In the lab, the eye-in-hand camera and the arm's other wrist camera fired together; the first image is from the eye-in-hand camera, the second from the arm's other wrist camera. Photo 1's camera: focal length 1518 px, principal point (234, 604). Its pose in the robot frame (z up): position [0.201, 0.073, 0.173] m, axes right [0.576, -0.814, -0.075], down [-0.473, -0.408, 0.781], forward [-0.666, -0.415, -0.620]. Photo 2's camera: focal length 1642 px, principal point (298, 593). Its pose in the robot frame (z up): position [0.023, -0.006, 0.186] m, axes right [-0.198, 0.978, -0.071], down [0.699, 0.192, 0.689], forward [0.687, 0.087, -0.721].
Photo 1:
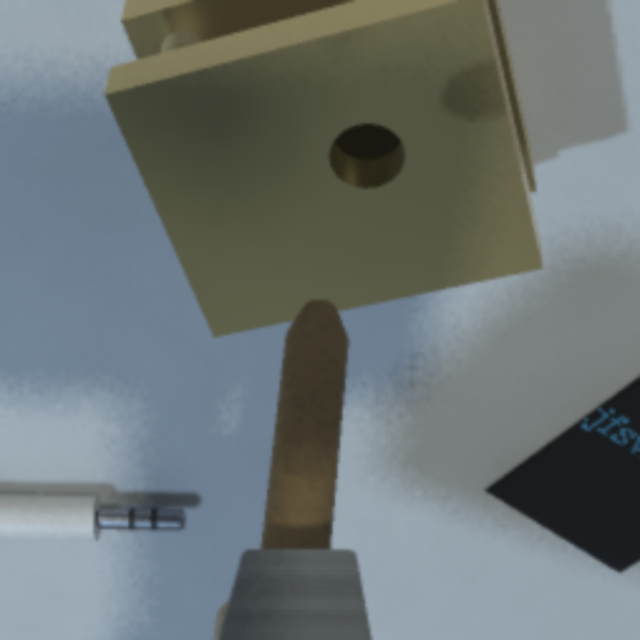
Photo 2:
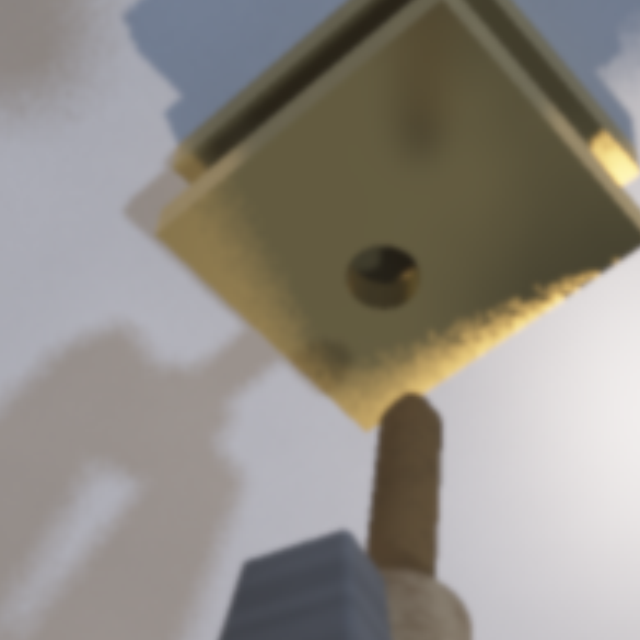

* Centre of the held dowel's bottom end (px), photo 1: (320, 311)
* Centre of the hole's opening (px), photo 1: (367, 156)
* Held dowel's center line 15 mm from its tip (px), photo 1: (307, 432)
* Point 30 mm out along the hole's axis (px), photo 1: (360, 342)
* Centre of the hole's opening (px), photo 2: (383, 277)
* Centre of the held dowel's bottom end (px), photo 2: (412, 407)
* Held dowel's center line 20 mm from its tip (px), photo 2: (403, 520)
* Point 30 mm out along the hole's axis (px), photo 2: (372, 448)
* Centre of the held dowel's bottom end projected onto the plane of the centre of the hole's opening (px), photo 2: (417, 264)
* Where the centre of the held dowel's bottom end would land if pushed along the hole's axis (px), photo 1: (329, 156)
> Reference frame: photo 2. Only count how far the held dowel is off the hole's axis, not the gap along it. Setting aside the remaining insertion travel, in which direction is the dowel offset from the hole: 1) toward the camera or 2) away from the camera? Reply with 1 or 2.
1
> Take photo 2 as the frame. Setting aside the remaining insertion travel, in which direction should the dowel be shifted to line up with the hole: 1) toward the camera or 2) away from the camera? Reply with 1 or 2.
2
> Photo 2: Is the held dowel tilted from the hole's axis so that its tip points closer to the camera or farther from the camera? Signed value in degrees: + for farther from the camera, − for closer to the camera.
+7
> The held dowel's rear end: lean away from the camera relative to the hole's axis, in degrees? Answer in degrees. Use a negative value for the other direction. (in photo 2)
-7
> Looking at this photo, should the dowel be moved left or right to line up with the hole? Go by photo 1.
It should be moved right.
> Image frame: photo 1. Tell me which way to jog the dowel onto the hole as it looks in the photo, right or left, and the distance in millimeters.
Right, 4 millimeters
